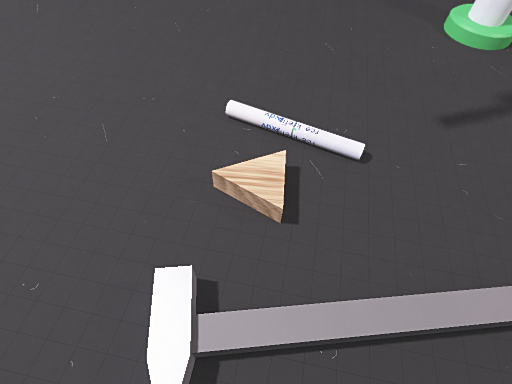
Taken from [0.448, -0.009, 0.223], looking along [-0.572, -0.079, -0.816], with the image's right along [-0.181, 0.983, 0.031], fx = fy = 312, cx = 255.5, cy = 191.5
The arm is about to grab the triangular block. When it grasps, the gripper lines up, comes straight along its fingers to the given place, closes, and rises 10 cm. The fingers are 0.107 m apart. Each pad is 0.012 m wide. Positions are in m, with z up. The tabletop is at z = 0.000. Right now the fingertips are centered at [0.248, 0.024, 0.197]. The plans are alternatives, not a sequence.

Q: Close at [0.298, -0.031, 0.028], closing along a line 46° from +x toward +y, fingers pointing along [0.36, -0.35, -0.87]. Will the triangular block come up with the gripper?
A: No.

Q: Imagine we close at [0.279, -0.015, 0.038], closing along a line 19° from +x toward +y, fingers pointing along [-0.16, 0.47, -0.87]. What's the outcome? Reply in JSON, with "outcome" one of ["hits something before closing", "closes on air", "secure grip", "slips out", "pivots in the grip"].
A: {"outcome": "closes on air"}
